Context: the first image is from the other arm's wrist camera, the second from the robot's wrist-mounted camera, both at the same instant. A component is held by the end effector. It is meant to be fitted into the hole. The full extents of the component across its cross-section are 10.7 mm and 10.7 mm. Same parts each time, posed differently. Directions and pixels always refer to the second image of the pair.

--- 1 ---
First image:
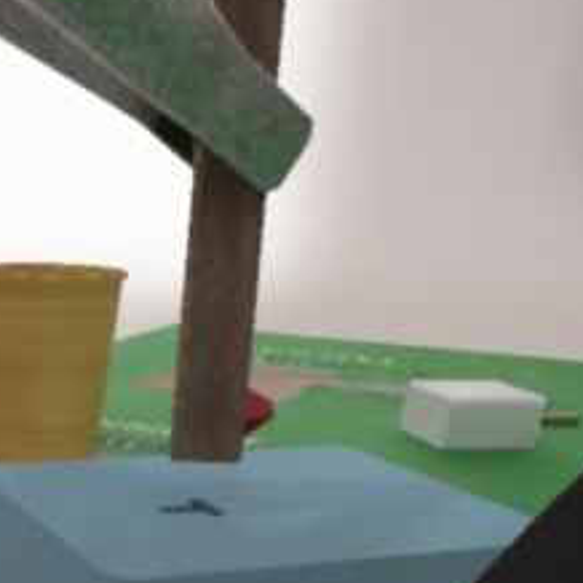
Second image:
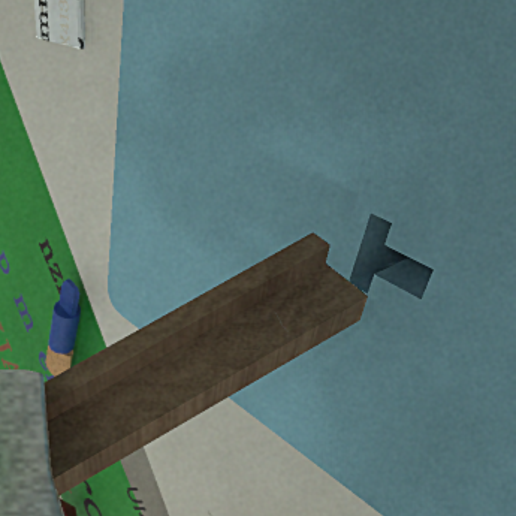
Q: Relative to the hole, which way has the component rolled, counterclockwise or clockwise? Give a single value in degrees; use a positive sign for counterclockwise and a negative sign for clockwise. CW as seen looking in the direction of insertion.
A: -6
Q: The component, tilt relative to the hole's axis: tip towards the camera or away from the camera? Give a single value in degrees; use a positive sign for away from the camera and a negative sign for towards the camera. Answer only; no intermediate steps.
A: -11
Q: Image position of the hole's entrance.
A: (392, 266)
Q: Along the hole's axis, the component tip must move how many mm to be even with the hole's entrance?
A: 8.5 mm

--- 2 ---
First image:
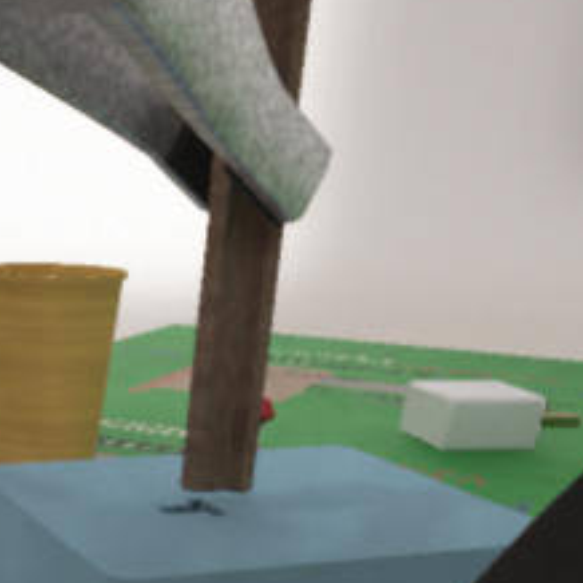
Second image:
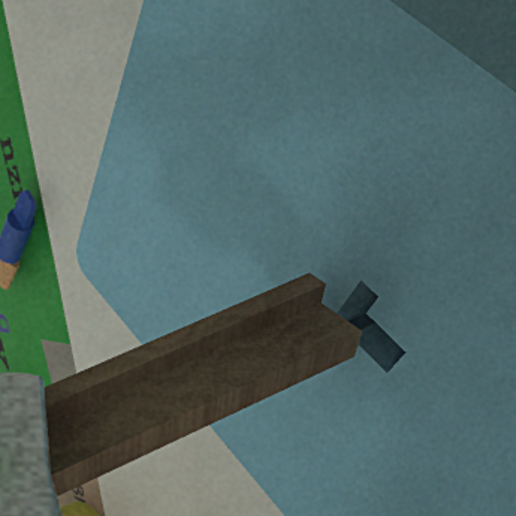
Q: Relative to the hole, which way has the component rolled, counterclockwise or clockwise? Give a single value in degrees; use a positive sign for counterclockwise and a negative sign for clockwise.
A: 16
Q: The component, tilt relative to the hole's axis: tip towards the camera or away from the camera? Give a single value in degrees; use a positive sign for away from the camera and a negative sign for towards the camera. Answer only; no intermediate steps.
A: -8
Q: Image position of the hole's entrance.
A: (368, 334)
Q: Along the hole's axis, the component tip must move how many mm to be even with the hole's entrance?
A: 3.3 mm

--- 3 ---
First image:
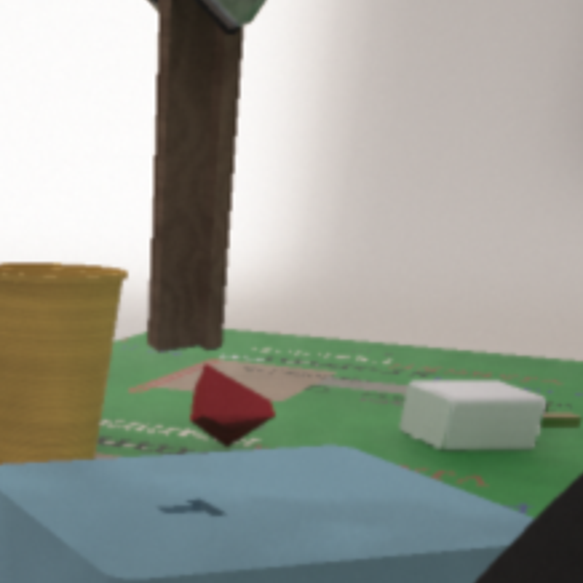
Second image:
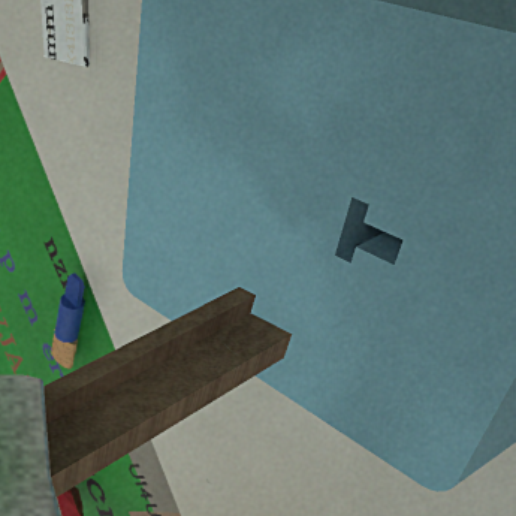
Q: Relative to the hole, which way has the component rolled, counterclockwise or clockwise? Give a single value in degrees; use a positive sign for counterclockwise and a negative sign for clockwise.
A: -1
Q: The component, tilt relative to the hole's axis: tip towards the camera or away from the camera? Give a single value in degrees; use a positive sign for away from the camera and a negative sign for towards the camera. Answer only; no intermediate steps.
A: 8
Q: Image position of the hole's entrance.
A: (370, 239)
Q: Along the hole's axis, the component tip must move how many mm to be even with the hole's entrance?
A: 27.8 mm
